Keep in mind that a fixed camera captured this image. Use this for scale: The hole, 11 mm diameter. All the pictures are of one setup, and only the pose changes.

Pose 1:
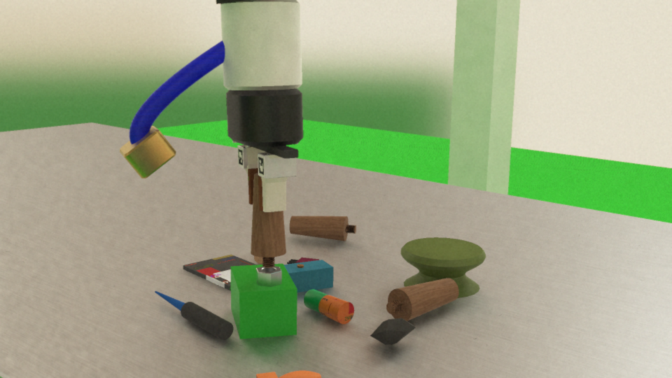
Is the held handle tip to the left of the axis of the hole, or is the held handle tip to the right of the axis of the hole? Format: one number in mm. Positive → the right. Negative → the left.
-0.1

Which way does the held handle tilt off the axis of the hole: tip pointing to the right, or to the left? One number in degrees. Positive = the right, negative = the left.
1
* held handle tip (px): (268, 266)
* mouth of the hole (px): (268, 269)

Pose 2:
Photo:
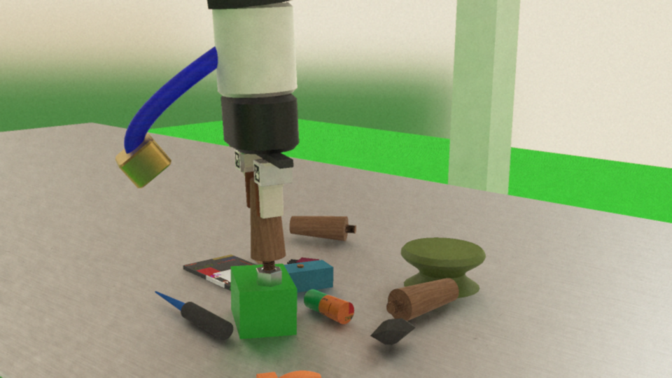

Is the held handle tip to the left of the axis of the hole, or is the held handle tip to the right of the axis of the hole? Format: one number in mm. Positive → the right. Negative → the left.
0.1

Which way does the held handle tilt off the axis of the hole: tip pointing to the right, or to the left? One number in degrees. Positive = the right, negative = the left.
3
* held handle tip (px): (269, 268)
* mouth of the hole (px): (268, 269)

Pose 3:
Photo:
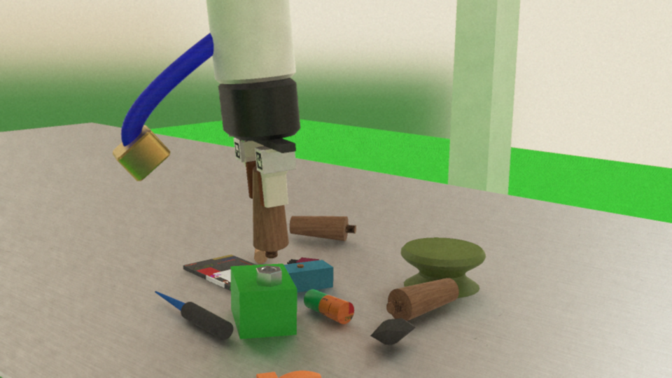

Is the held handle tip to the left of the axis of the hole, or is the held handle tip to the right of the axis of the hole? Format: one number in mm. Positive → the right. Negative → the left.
2.2

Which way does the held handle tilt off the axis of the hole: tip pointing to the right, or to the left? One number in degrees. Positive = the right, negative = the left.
3
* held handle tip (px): (271, 255)
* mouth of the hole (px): (268, 269)

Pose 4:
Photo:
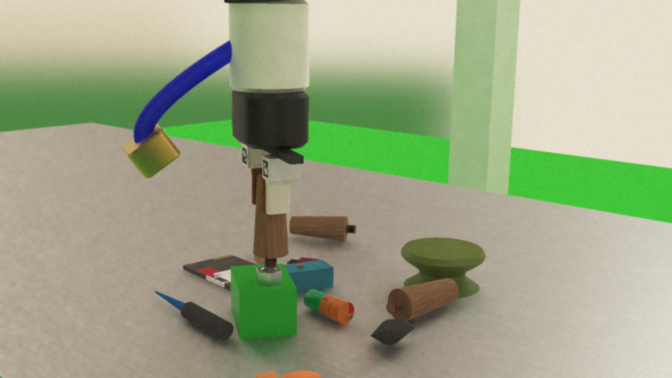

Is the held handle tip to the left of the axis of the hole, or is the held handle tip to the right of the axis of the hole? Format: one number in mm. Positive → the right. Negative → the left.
1.5

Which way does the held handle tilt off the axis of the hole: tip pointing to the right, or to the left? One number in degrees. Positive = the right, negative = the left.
0
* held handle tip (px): (270, 266)
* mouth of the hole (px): (268, 269)
